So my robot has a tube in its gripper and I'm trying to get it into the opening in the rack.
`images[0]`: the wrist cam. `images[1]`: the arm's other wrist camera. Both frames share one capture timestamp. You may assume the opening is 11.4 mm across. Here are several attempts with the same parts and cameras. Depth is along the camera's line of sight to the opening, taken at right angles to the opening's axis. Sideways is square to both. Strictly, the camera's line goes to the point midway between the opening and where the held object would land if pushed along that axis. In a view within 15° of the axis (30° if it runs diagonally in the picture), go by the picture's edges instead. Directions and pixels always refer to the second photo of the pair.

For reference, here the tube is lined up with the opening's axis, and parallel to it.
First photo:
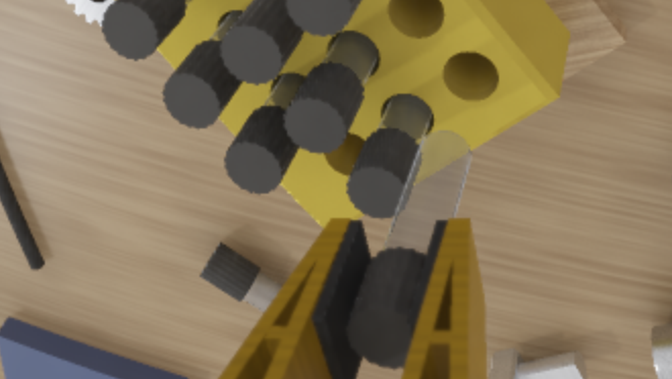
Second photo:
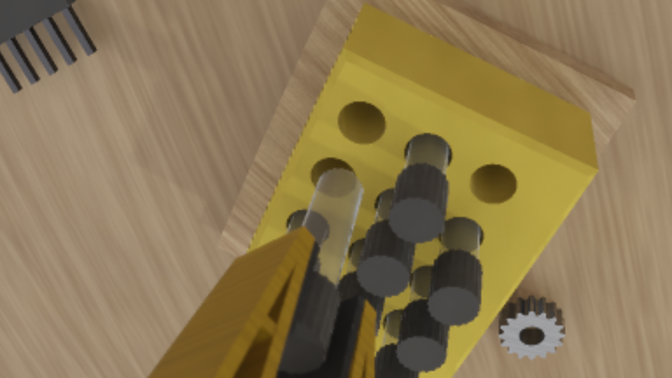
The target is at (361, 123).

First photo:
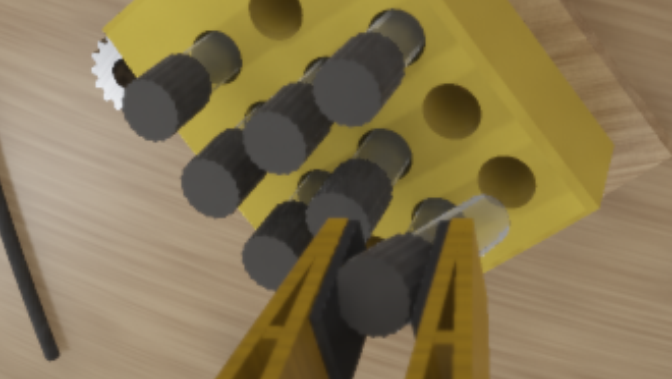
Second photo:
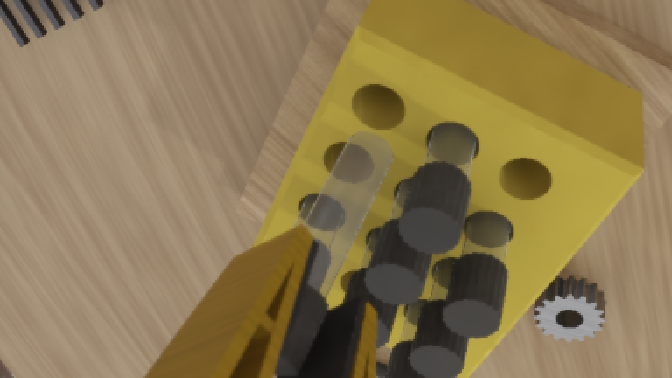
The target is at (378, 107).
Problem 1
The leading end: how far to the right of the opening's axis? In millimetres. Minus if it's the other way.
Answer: 1.8
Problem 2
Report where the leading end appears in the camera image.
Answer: (372, 146)
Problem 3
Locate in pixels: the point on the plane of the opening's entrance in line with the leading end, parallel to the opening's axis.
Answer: (386, 110)
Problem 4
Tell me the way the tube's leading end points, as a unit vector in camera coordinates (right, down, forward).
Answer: [0.29, -0.68, 0.67]
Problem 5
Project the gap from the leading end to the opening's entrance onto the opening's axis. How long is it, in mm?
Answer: 12.5 mm

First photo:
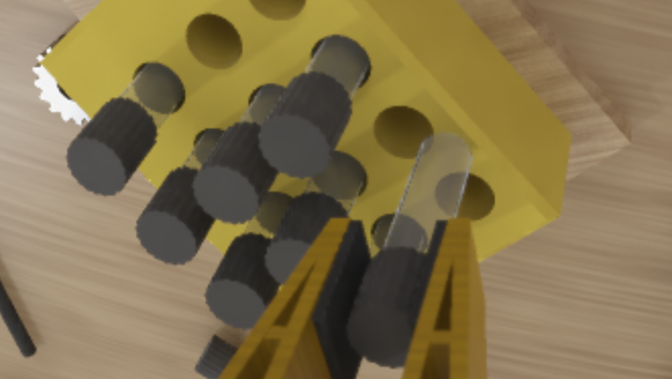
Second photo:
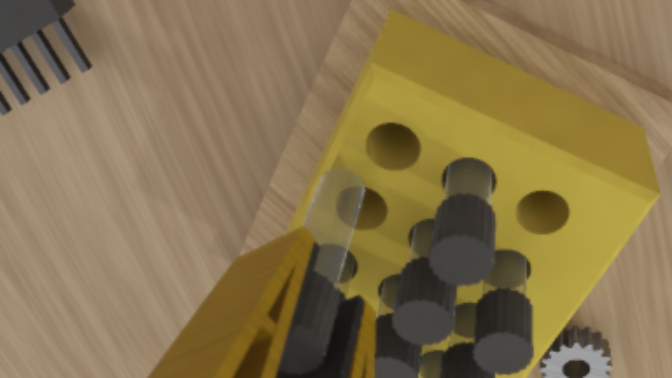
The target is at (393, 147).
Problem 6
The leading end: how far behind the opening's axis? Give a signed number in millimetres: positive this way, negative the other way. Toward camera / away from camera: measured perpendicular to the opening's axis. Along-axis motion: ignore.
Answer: 9.9
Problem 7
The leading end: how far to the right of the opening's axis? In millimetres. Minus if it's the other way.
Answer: -7.7
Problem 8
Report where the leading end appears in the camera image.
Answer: (342, 185)
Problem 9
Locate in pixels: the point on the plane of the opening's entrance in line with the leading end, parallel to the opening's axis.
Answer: (345, 175)
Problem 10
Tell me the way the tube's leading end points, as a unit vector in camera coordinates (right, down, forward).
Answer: [0.03, -0.43, 0.90]
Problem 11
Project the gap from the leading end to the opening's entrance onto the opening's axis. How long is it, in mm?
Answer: 3.9 mm

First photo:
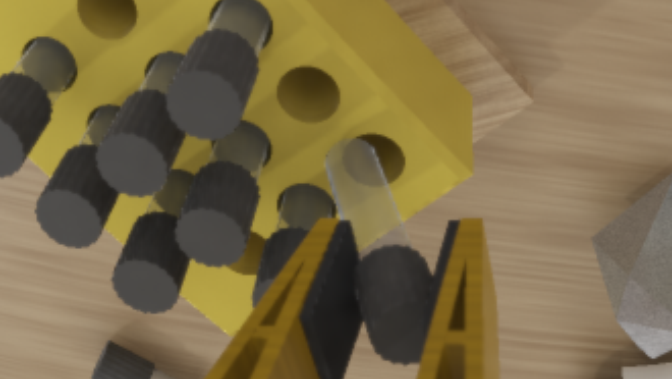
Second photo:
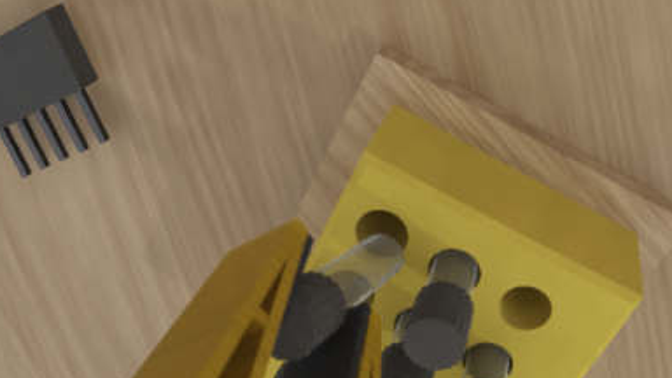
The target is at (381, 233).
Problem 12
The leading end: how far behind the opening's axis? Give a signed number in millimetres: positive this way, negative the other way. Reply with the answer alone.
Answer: 3.7
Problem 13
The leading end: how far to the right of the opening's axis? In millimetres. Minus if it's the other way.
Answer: 2.2
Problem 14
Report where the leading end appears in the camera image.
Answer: (383, 254)
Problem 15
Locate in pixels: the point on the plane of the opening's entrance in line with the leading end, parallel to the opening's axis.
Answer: (385, 251)
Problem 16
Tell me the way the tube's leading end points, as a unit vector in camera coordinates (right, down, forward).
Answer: [0.21, -0.05, 0.98]
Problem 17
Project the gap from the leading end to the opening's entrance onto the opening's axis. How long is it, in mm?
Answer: 1.3 mm

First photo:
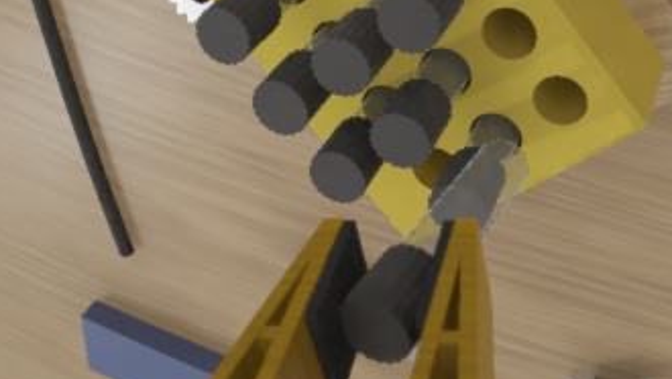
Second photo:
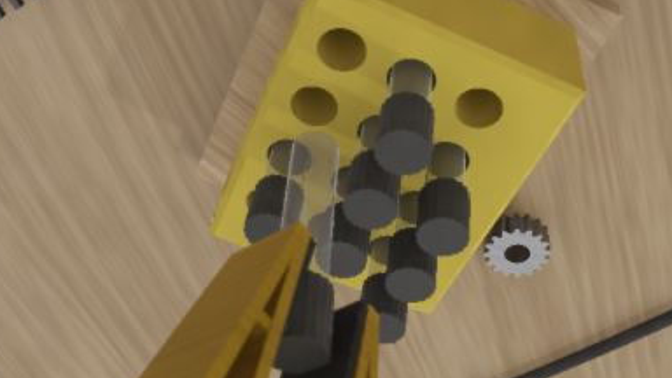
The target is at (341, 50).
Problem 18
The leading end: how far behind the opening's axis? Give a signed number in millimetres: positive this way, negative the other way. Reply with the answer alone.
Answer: 5.0
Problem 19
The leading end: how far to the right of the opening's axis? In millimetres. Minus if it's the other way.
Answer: -0.4
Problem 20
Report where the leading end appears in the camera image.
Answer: (316, 146)
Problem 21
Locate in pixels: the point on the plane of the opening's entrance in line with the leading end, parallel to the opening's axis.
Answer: (335, 67)
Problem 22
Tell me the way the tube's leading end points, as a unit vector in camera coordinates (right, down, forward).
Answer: [-0.07, -0.64, 0.77]
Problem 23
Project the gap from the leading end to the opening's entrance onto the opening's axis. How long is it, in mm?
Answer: 29.3 mm

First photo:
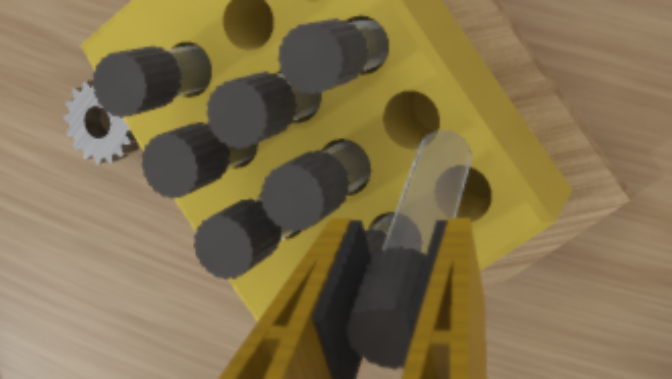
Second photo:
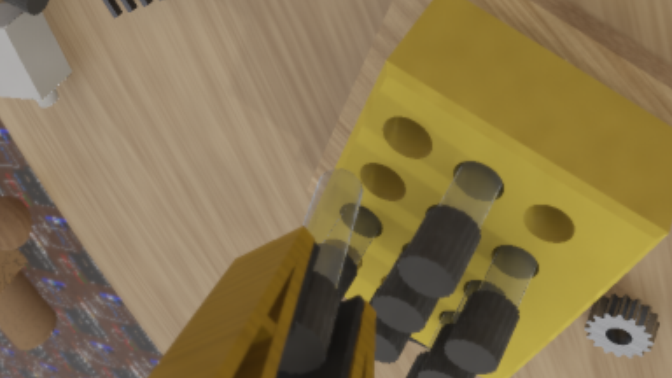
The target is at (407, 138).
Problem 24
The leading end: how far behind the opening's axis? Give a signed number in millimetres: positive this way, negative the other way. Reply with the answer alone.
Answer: 9.3
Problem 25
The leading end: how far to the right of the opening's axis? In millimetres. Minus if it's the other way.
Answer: -5.8
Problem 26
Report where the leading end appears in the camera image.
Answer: (340, 186)
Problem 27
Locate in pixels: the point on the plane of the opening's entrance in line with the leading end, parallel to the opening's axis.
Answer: (368, 145)
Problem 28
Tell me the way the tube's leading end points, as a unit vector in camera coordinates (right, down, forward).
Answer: [0.01, -0.43, 0.90]
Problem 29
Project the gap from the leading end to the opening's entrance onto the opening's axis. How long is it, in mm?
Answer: 13.0 mm
